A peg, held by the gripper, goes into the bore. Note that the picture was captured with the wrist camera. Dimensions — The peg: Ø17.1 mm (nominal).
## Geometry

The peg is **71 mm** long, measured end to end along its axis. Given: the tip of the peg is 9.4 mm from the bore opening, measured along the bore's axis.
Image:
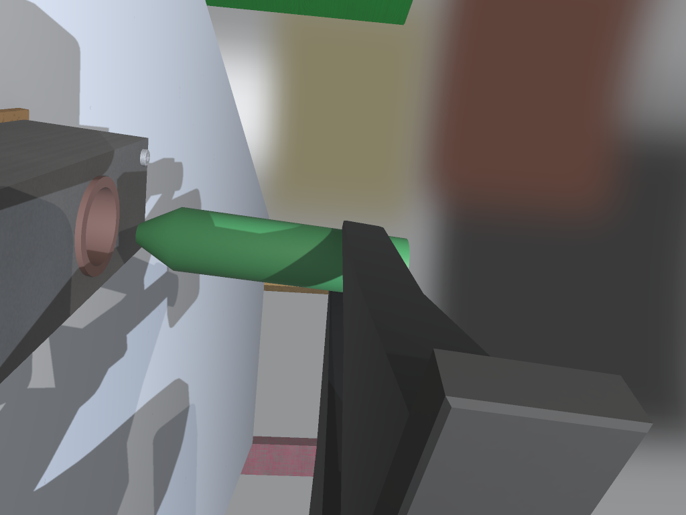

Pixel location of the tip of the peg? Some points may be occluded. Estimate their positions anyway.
(138, 233)
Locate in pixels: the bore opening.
(102, 226)
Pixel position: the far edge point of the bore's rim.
(115, 228)
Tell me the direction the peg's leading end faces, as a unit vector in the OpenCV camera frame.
[-0.99, -0.13, -0.10]
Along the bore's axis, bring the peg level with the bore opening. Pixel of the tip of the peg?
(101, 228)
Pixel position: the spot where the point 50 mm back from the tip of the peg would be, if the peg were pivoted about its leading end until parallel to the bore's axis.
(327, 258)
